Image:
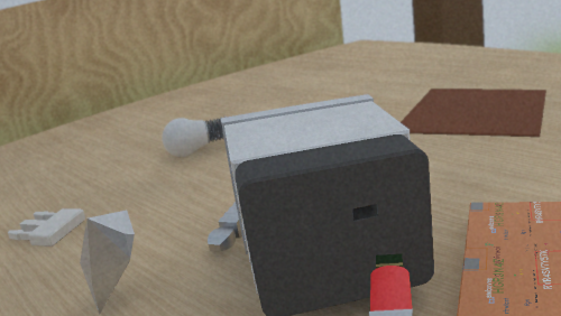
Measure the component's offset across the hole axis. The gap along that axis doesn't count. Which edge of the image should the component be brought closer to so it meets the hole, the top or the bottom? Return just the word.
top
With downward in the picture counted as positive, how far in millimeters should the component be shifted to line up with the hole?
-5.1 mm
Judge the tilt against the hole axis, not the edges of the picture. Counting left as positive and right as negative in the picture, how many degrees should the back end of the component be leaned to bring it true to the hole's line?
-17°
